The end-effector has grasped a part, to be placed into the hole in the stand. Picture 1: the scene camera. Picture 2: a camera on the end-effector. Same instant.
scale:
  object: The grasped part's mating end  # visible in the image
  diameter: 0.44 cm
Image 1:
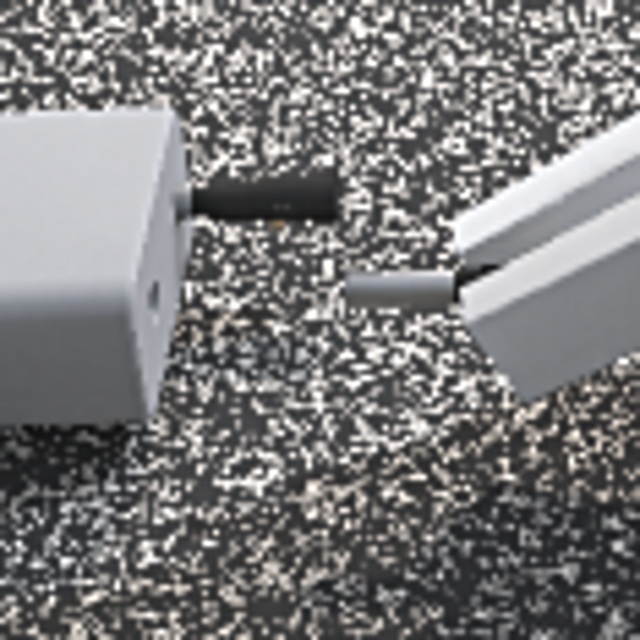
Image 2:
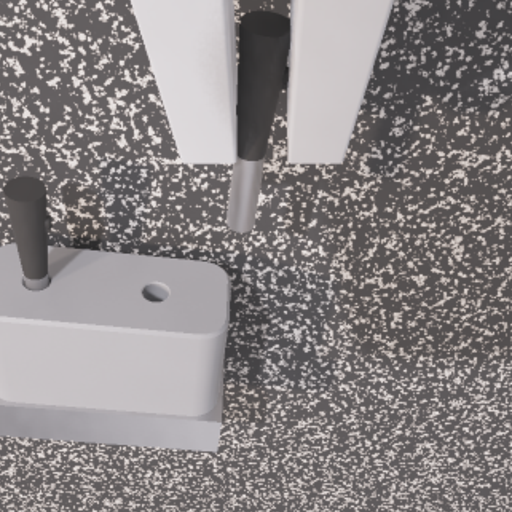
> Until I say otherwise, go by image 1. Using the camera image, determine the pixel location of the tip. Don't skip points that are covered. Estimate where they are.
(348, 291)
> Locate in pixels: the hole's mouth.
(155, 302)
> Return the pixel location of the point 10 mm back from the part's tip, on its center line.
(430, 288)
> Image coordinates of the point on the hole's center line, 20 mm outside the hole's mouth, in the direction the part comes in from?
(315, 296)
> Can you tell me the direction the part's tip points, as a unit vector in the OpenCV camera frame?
[-1.00, 0.04, 0.00]
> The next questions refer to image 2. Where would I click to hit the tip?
(240, 223)
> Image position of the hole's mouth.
(155, 291)
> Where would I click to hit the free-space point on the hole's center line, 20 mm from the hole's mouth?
(158, 206)
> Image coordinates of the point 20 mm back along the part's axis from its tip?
(256, 107)
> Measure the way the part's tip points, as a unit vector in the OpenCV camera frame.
[-0.13, 0.65, 0.75]
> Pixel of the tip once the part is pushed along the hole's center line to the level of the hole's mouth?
(224, 337)
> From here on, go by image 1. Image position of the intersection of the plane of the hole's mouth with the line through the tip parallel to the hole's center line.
(130, 299)
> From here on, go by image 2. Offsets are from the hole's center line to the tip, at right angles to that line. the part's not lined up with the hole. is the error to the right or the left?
to the right
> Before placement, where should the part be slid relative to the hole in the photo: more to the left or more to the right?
It should be slid more to the left.
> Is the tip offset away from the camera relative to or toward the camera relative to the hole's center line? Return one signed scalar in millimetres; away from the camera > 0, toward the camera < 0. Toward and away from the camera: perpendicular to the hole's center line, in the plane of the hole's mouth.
-10.1
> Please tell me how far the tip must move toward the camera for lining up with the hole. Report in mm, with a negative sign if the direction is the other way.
-10.1
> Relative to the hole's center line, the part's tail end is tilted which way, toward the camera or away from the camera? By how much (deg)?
0°
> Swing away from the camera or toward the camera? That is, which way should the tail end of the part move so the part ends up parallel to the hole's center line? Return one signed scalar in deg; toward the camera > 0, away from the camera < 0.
0
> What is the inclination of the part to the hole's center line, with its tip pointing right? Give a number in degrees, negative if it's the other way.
0
